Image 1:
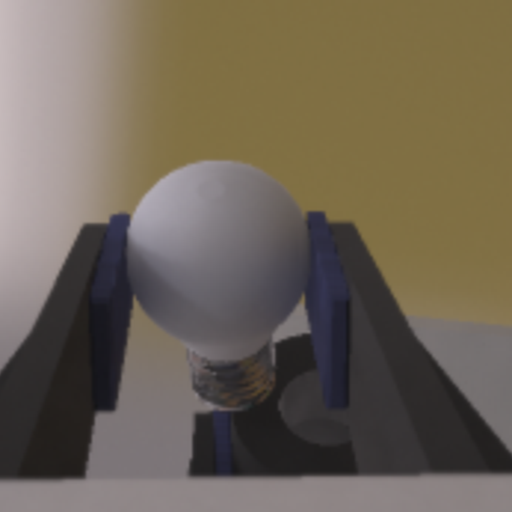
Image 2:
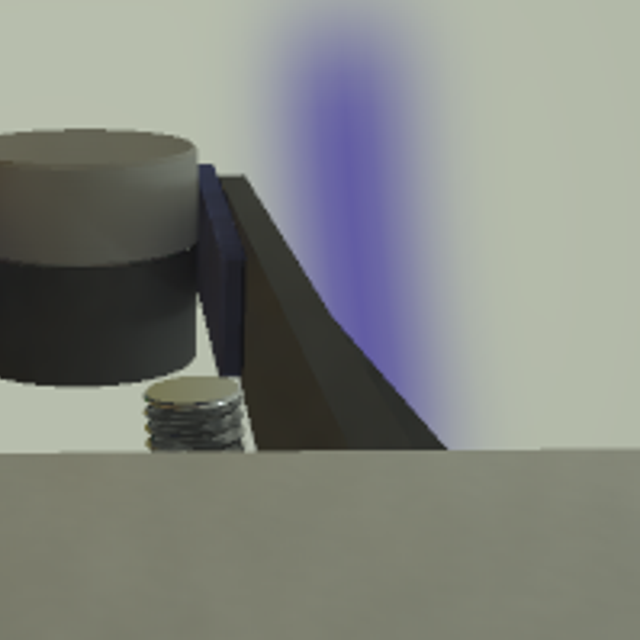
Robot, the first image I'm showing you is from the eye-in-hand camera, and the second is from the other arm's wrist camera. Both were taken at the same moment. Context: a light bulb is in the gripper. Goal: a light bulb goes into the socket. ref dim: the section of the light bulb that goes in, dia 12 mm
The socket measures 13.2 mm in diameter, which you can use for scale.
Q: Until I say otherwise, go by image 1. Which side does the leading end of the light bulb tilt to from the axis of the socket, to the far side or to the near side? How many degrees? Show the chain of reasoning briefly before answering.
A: If it were straight, the light bulb would be seen about 38° from end-on
It's seen about 36° from end-on
Its back end leans 38 - 36 = 2° to the near side, so its leading end points to the far side
Final answer: 2° to the far side
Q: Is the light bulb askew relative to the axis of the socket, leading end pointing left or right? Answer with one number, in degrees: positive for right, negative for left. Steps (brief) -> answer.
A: Leading end at (233, 379)
30 mm back along its center line: (215, 233)
If it were straight, that would be at (234, 227)
The difference has a component of 18.0 px left
At about 8.25 px/mm, that's 18.0 / 8.25 = 2.2 mm
Its back end leans asin(2.2 / 30) = 4° that way, so its leading end points right
Final answer: 4
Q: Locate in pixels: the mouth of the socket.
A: (326, 406)
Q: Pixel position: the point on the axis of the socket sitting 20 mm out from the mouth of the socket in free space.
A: (335, 313)
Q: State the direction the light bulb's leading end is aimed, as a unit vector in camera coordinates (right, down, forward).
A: [0.07, 0.62, 0.78]
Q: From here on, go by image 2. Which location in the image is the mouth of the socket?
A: (79, 351)
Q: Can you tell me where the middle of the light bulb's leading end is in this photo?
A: (192, 388)
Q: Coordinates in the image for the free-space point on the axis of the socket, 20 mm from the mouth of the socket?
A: (81, 513)
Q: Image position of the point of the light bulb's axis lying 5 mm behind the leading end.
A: (195, 429)
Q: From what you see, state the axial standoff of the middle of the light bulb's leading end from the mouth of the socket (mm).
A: 5.0
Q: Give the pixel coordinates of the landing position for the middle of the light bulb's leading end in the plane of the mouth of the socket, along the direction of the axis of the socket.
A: (192, 347)
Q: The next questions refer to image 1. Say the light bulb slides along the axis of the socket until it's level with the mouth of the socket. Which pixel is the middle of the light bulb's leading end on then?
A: (233, 401)
